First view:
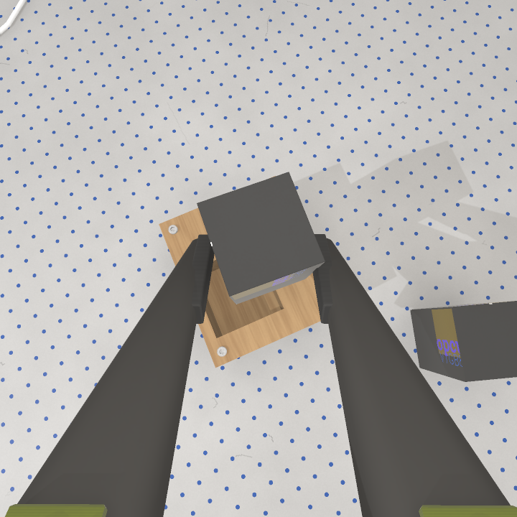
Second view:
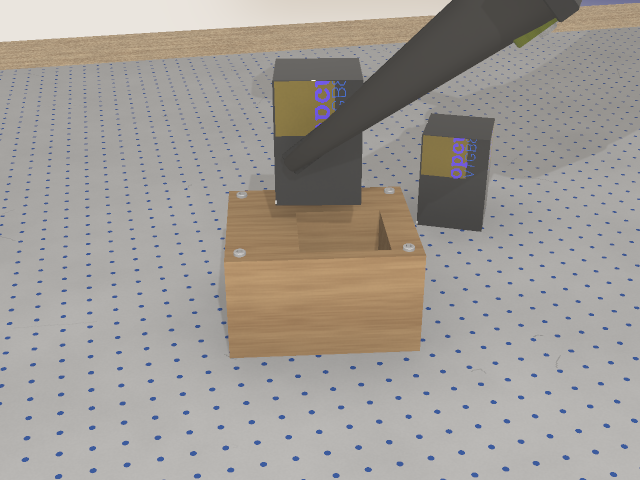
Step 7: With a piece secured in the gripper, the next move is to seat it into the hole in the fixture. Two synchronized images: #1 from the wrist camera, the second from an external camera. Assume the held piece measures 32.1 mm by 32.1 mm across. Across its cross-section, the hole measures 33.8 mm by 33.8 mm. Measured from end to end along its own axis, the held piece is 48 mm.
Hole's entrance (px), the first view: (236, 289)
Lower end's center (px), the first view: (258, 257)
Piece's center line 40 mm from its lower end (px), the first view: (259, 237)
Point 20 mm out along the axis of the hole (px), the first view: (232, 285)
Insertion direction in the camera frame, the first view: [0.01, 0.18, 0.98]
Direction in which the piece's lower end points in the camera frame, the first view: [-0.01, 0.19, 0.98]
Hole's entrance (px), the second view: (341, 230)
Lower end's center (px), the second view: (318, 189)
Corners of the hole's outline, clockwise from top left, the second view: (295, 212), (379, 210), (391, 249), (299, 252)
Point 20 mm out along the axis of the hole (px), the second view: (342, 182)
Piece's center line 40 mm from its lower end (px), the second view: (317, 89)
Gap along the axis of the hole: 11.0 mm
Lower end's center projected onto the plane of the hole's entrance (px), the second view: (318, 214)
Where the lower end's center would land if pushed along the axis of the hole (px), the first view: (258, 261)
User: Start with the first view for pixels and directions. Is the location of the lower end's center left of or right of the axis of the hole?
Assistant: Right
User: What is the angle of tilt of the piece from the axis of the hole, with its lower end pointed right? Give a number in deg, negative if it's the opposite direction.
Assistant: -1
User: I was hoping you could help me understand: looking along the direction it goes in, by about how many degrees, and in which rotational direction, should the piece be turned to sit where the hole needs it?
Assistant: 3° counterclockwise
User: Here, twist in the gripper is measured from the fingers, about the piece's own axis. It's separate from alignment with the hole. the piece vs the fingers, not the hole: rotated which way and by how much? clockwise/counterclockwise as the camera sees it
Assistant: counterclockwise, 20°
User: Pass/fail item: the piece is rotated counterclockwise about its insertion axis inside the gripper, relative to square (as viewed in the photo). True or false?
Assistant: True
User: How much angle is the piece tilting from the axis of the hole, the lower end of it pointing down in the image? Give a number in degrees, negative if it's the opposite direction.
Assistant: +1
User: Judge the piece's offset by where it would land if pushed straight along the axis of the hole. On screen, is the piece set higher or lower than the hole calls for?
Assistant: higher
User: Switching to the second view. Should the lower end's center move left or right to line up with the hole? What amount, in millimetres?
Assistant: Right, 9.2 mm
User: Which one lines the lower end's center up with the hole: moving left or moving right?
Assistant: Right
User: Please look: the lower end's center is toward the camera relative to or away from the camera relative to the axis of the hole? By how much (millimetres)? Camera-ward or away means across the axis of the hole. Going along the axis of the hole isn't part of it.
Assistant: Away, 14.2 mm
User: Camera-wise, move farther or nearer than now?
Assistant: Nearer
